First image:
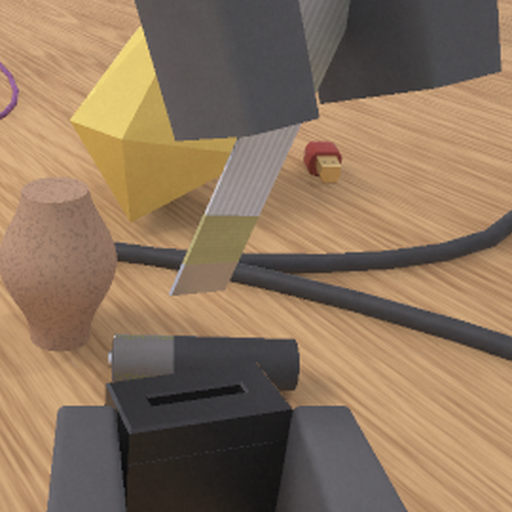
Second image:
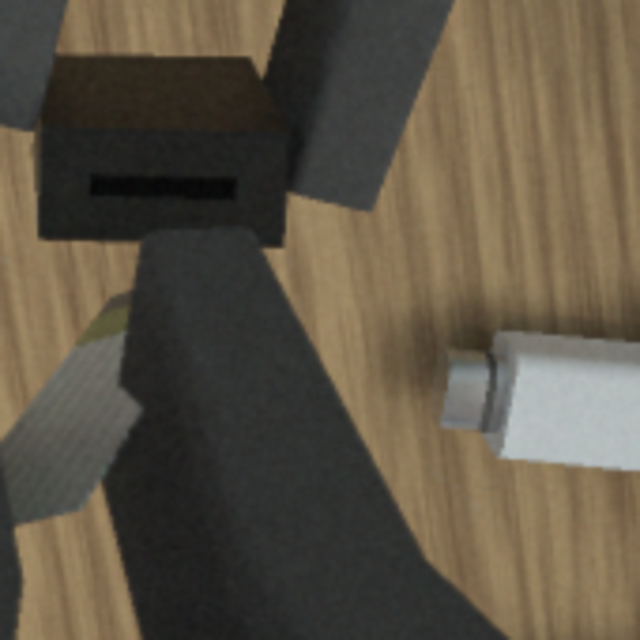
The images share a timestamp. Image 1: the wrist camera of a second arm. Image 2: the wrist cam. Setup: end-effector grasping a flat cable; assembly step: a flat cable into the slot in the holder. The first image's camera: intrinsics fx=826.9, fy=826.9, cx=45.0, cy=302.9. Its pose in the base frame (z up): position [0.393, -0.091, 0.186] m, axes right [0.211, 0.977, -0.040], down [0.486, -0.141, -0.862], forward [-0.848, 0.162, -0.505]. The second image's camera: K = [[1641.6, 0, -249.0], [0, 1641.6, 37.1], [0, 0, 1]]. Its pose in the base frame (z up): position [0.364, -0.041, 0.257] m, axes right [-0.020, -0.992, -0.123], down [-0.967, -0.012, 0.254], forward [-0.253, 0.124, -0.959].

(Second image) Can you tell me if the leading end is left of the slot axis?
Yes

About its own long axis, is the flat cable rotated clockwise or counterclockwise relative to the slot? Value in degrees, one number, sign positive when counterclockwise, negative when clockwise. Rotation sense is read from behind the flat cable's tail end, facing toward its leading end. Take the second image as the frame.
28

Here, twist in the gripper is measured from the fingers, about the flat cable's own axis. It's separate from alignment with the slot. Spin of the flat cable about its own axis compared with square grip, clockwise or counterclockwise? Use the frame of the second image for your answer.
Counterclockwise

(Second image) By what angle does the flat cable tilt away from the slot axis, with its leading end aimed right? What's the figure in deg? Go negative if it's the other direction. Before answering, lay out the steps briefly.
Leading end at (174, 279)
30 mm back along its center line: (48, 457)
If it were straight, that would be at (225, 479)
The difference has a component of 166.2 px left
At about 16.97 px/mm, that's 166.2 / 16.97 = 9.8 mm
Its tail end leans asin(9.8 / 30) = 19° that way, so its leading end points right
Answer: 19

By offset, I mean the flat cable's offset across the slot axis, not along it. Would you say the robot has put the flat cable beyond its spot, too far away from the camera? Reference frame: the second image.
Yes

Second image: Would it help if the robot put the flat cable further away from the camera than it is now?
No

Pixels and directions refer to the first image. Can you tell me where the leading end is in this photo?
(197, 292)

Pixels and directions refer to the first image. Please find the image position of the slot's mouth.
(197, 393)

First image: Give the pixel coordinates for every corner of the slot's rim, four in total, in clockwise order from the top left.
(147, 396), (240, 382), (246, 390), (152, 404)

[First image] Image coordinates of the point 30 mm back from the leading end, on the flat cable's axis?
(312, 38)

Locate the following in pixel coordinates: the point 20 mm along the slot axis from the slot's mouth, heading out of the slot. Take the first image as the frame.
(210, 245)

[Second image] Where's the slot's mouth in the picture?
(162, 189)

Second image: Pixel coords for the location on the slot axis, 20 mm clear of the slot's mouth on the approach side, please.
(188, 284)

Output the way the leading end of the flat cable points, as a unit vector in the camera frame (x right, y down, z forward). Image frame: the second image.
[0.47, -0.24, 0.85]

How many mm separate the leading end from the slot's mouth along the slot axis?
12.6 mm

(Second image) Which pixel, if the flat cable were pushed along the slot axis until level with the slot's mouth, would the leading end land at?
(159, 220)

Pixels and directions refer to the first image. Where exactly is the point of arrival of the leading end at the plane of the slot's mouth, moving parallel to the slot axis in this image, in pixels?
(190, 380)

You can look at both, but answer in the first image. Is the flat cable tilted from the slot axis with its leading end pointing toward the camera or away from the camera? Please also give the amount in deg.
Toward, 9°

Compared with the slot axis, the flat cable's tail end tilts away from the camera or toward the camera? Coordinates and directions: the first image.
Away

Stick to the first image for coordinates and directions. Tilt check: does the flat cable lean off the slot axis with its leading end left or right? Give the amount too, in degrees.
Left, 18°

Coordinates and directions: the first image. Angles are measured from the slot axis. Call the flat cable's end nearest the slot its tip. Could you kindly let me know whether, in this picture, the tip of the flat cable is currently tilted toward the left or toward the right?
The tip is tilted toward the left.
